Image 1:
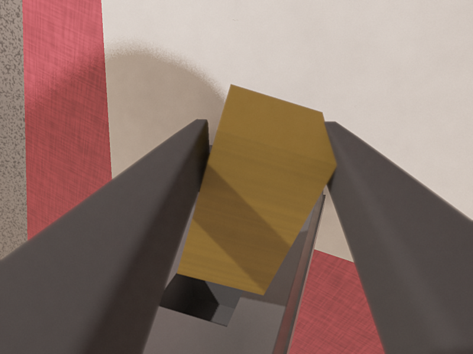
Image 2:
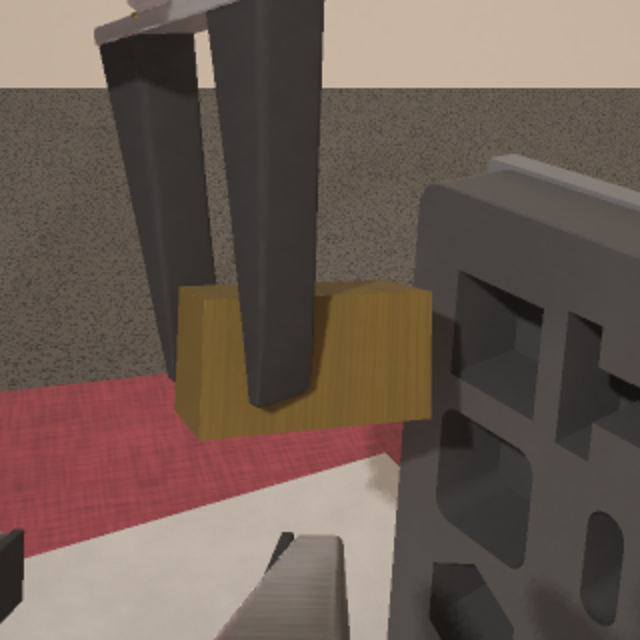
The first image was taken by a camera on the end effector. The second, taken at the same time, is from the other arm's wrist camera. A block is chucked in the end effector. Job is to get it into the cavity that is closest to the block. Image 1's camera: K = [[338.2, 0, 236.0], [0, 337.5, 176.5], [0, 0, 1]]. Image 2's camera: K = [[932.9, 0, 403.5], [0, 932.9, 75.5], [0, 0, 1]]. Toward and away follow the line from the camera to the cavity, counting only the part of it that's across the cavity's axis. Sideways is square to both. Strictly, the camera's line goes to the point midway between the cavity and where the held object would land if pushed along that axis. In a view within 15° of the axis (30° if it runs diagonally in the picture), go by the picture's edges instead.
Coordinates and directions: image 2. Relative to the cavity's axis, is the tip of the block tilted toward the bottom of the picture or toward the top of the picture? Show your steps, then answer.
Tip at (406, 344)
50 mm back along its center line: (251, 354)
If it were straight, that would be at (272, 388)
The difference has a component of 40.8 px toward the top of the picture
At about 3.6 px/mm, that's 40.8 / 3.6 = 11.3 mm
Its tail end leans asin(11.3 / 50) = 13° that way, so its tip points toward the bottom of the picture
Answer: Down
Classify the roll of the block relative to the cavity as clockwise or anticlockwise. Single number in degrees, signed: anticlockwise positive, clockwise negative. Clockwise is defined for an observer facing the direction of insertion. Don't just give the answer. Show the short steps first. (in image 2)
Across its tip, its midline runs from (405, 405) to (407, 285)
Matched to the cavity, that would run from (399, 399) to (413, 289)
So it's rolled about 16° anticlockwise
Answer: 16
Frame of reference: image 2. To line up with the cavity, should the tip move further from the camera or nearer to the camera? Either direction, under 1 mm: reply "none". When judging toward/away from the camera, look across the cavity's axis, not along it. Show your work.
Image 2: tip at (406, 344), cavity at (494, 342)
Image 1: tip at (225, 250), cavity at (205, 286)
Let g be the gap along the axis, d the offset away from image 2's camera, and s the offset downward in image 2
s ≈ -8.1 mm
In image 2 it looks 26.4 mm out along the axis: 0.73 g + 0.68 d + 0.01 s = 26.4
In image 1 it looks 10.0 mm across the axis (right is positive): 0.99 d - 0.12 s = 10.0
Solving: g = 27.8 mm, d = 9.1 mm
Answer: Nearer
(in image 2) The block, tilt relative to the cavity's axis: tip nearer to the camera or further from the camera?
Nearer
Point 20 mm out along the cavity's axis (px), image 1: (203, 255)
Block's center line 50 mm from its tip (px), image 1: (260, 163)
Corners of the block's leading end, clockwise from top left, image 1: (194, 212), (265, 232), (263, 295), (176, 273)
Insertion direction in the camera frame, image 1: [0.01, 0.89, 0.46]
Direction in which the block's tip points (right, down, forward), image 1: [-0.27, 0.77, 0.58]
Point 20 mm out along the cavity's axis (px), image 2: (450, 358)
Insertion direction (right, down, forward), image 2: [0.75, -0.06, 0.66]
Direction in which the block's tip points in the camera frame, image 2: [0.91, 0.06, 0.40]
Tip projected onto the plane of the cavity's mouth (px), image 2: (468, 324)
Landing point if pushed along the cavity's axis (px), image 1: (226, 295)
